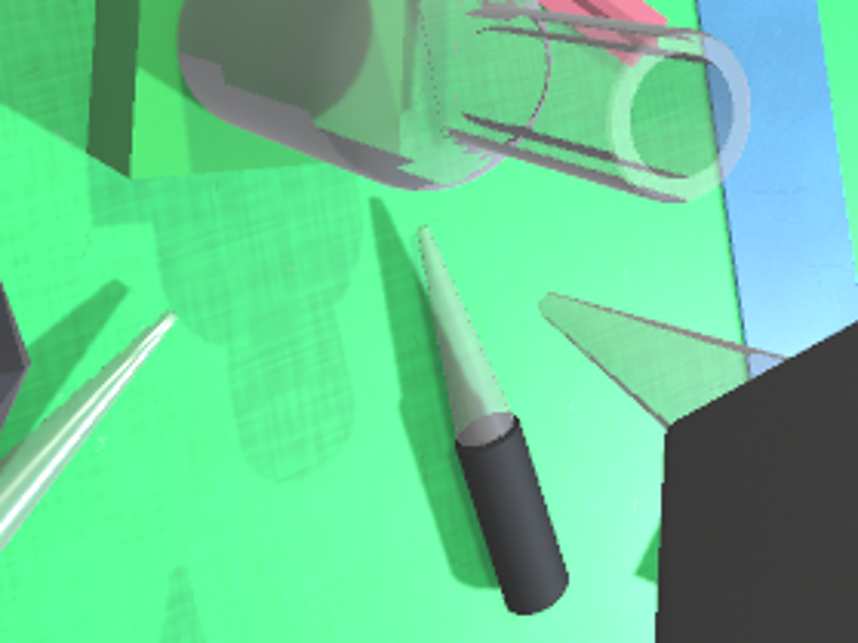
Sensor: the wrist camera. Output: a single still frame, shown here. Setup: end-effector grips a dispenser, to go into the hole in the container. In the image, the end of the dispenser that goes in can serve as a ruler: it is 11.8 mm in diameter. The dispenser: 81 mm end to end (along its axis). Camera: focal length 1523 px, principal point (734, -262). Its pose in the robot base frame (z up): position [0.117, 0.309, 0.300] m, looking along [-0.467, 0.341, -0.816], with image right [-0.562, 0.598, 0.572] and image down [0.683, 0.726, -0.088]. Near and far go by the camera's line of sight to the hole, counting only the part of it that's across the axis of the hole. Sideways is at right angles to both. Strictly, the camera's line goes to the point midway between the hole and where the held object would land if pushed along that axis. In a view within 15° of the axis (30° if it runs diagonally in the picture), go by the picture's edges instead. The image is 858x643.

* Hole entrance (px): (682, 115)
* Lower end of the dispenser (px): (549, 304)
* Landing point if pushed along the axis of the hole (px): (535, 298)
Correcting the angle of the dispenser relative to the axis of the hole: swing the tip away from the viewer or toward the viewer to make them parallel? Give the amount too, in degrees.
Toward, 1°
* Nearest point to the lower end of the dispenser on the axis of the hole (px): (697, 118)
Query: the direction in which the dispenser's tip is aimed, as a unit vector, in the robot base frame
[-0.04, 0.00, -1.00]
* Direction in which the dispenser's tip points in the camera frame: [-0.55, 0.06, 0.83]
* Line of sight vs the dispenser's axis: 31°
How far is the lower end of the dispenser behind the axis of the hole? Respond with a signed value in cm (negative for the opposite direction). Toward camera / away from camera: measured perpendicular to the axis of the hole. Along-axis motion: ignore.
-1.03
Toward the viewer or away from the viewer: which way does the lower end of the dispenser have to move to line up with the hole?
Away
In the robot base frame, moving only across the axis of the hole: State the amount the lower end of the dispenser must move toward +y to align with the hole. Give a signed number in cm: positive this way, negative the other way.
0.14
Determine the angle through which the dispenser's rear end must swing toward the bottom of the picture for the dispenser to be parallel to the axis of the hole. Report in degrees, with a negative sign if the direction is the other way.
-2
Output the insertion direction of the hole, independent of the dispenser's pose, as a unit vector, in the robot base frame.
[0.00, 0.00, -1.00]
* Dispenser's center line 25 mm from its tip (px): (684, 380)
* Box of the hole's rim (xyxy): [630, 53, 733, 179]
